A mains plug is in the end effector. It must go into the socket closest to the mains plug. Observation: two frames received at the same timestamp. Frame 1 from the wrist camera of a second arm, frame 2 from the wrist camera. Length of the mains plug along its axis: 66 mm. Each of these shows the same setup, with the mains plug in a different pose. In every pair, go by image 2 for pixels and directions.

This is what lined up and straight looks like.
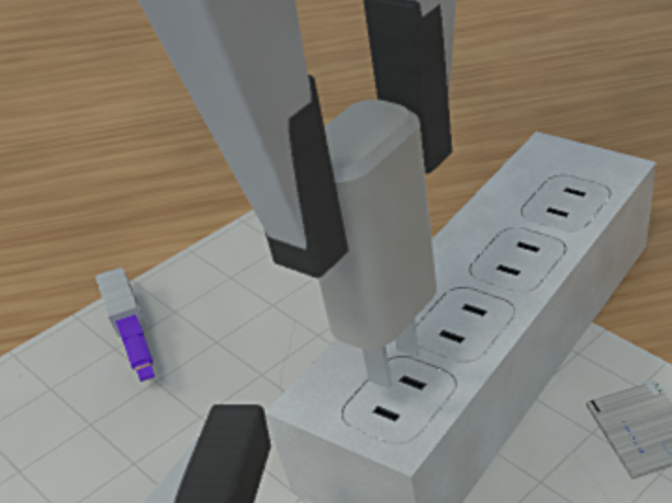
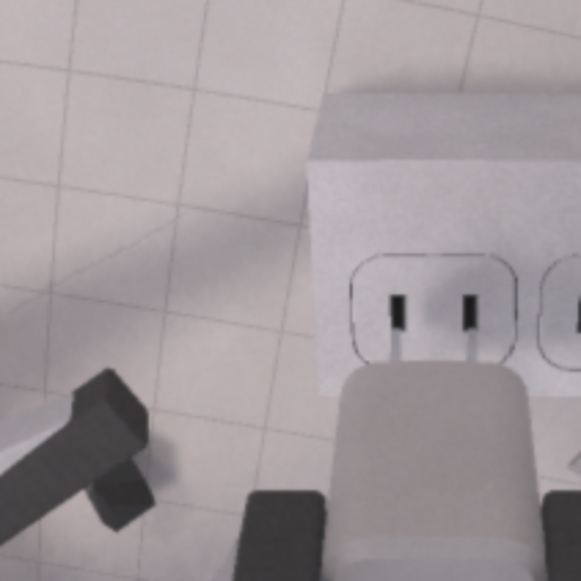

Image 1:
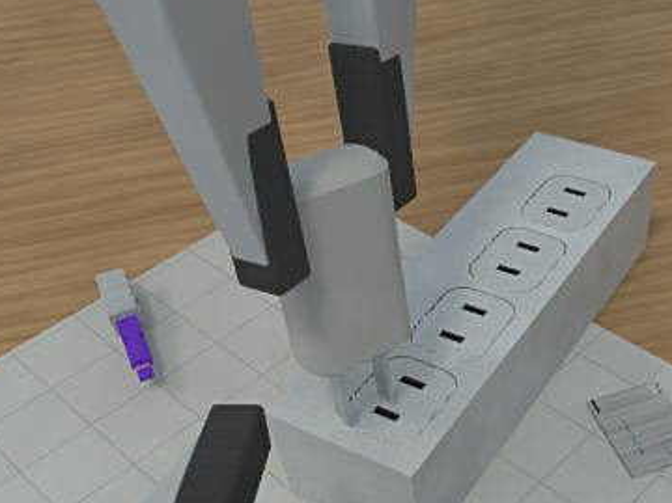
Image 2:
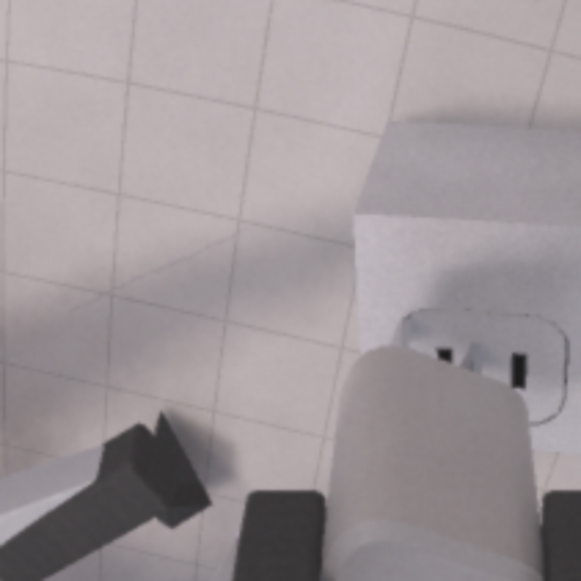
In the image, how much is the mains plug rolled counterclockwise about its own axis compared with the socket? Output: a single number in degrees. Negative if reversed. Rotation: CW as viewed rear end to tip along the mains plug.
-22.7
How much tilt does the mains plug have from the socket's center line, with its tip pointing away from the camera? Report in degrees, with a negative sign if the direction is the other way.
+6.5
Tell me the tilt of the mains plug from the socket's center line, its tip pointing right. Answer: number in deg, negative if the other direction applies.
-6.2
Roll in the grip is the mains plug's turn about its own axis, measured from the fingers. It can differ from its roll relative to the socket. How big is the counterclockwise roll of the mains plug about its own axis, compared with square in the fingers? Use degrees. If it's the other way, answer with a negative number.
-22.7
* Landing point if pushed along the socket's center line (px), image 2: (434, 340)
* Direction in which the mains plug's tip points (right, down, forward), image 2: [0.00, -0.62, 0.78]

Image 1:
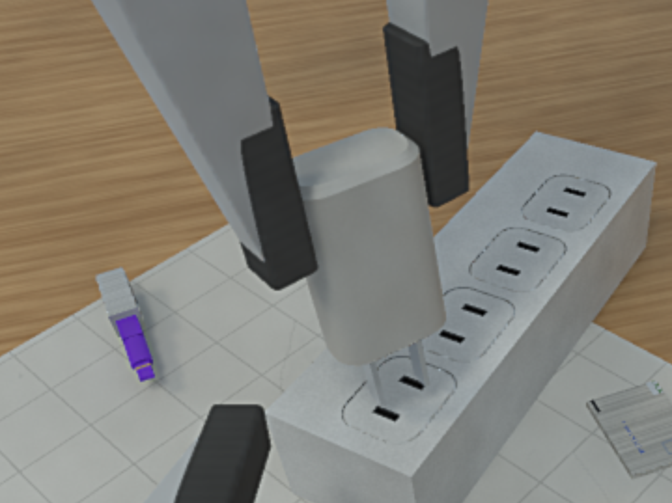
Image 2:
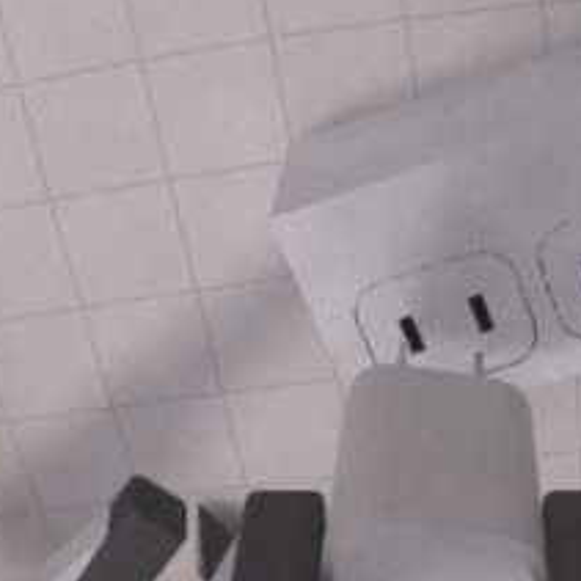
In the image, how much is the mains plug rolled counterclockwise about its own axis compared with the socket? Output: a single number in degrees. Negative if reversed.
-29.0
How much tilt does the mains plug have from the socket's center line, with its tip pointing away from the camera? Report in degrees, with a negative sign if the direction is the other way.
+3.9
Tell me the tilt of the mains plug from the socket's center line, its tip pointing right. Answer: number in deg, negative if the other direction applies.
+0.8
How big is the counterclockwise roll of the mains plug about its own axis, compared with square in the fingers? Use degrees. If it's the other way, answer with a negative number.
-9.4
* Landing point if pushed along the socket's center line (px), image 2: (438, 342)
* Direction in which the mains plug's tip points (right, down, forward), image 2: [0.01, -0.57, 0.82]

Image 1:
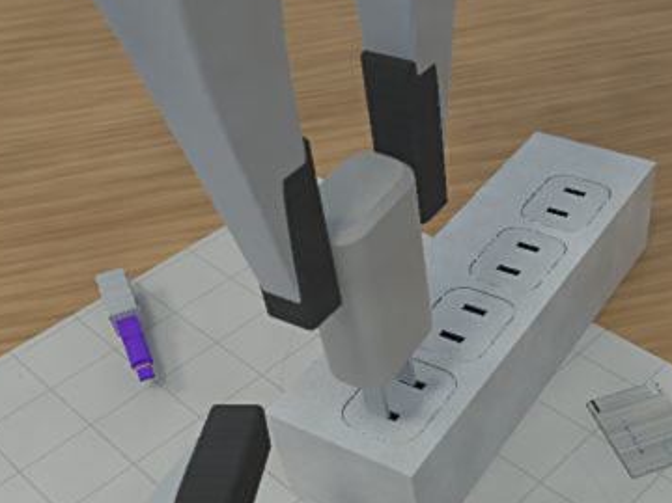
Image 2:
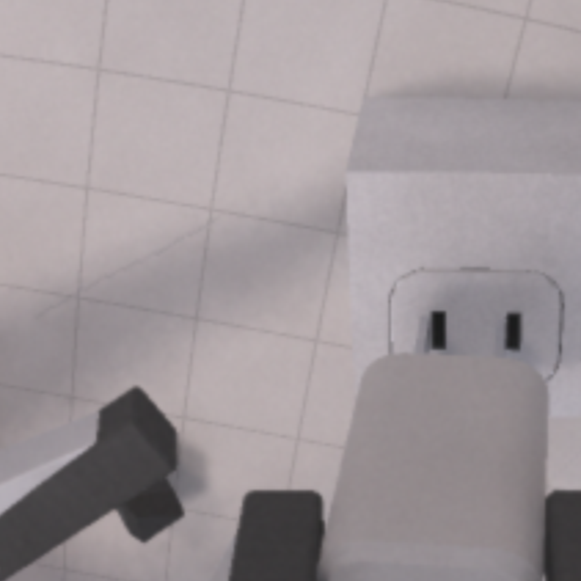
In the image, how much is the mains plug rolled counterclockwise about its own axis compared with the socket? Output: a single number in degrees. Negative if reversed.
0.0
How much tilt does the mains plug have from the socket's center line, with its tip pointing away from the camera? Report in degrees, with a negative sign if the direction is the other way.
-2.1
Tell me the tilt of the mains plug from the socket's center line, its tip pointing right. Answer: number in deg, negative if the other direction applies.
+3.4
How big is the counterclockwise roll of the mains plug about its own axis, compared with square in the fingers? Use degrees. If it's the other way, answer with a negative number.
+0.1
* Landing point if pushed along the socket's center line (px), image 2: (463, 326)
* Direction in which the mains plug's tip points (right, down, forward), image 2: [0.09, -0.66, 0.75]
